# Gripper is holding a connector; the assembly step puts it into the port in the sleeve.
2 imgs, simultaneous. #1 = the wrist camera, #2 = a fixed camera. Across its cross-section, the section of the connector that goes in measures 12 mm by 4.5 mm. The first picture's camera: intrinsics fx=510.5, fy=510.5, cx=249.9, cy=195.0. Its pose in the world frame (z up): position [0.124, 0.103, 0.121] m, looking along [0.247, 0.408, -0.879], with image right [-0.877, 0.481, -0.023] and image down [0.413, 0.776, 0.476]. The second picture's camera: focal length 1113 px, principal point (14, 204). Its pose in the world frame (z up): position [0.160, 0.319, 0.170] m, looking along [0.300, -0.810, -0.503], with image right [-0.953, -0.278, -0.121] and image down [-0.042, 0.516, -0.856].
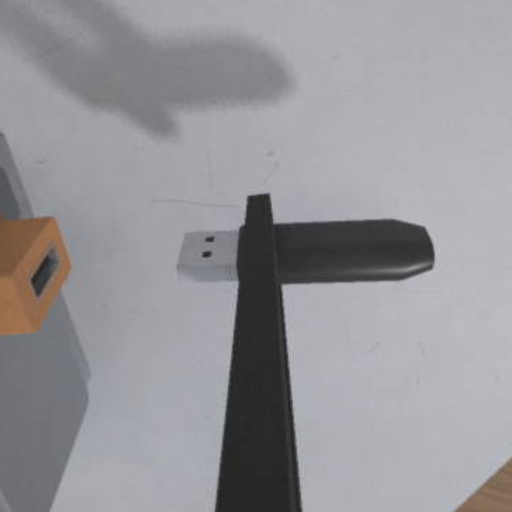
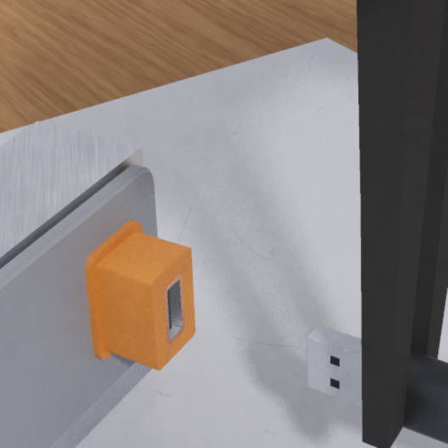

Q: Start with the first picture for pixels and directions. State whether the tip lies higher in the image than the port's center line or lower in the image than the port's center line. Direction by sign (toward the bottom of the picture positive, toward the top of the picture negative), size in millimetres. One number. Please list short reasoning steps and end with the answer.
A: Tip at (182, 256), port at (45, 271)
Gap along the axis ≈ 29.6 mm
Pushed straight in, it lands at (45, 267)
Its miss has a component of 3.6 px toward the top of the picture
Scale that way ≈ 4.76 px/mm
Offset = 3.6 / 4.76 = 0.8 mm
Final answer: -0.8
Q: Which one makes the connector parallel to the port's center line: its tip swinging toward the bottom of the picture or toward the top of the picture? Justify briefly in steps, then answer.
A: Tip at (182, 256)
30 mm back along its center line: (328, 251)
If it were straight, that would be at (327, 245)
The difference has a component of 6.3 px toward the bottom of the picture
At about 4.95 px/mm, that's 6.3 / 4.95 = 1.3 mm
Its tail end leans asin(1.3 / 30) = 2° that way, so its tip points toward the top of the picture
Final answer: down
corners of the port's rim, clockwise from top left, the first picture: (52, 245), (58, 263), (37, 298), (30, 280)
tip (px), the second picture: (312, 355)
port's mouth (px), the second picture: (174, 309)
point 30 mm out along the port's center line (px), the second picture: (313, 356)
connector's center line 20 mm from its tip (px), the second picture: (416, 392)
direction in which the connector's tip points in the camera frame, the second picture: [-0.75, -0.24, 0.62]
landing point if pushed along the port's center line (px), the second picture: (176, 309)
